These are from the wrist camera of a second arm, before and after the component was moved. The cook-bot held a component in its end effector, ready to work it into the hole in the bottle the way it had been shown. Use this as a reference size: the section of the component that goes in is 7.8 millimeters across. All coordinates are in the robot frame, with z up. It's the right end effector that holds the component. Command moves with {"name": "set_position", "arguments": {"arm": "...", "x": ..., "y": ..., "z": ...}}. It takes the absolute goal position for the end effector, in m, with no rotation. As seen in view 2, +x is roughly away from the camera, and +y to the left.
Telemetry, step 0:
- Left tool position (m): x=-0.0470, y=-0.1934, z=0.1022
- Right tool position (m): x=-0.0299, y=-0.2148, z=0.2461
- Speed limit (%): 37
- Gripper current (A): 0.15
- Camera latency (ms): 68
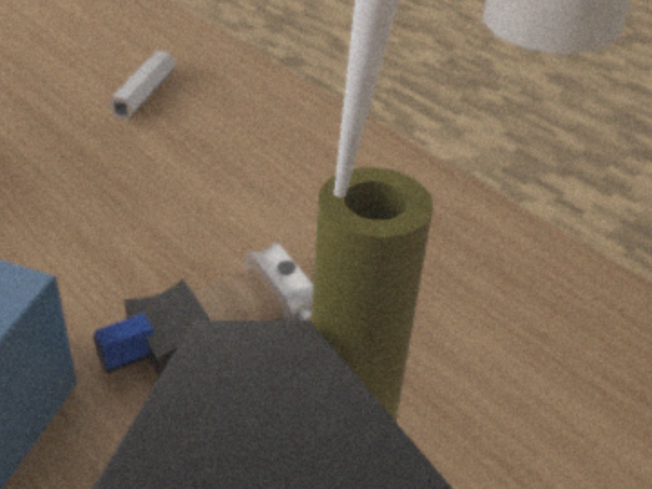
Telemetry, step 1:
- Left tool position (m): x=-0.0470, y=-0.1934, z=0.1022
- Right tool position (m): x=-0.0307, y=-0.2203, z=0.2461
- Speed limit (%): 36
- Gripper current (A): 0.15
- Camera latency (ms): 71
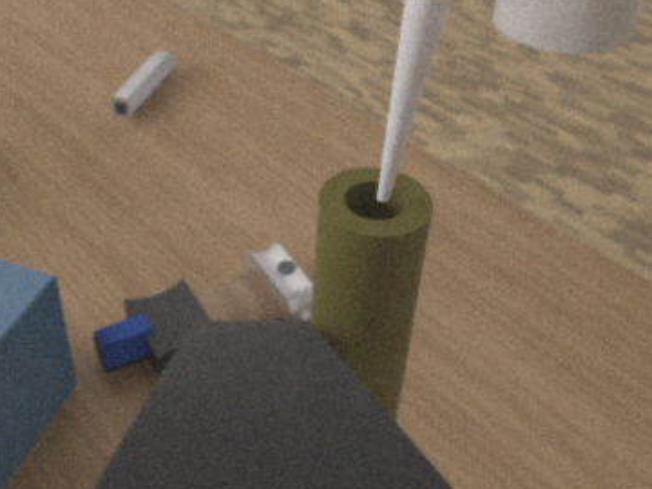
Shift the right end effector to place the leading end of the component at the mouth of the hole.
{"name": "set_position", "arguments": {"arm": "right", "x": -0.0294, "y": -0.2195, "z": 0.2448}}
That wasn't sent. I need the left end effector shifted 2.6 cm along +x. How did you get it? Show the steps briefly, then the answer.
Now at x=-0.0470, y=-0.1934, z=0.1022
Move by x=0.0260, y=0.0000, z=0.0000
x: -0.0470 + 0.0260 = -0.0210
y: -0.1934 + 0.0000 = -0.1934
z: 0.1022 + 0.0000 = 0.1022
=> {"name": "set_position", "arguments": {"arm": "left", "x": -0.0210, "y": -0.1934, "z": 0.1022}}
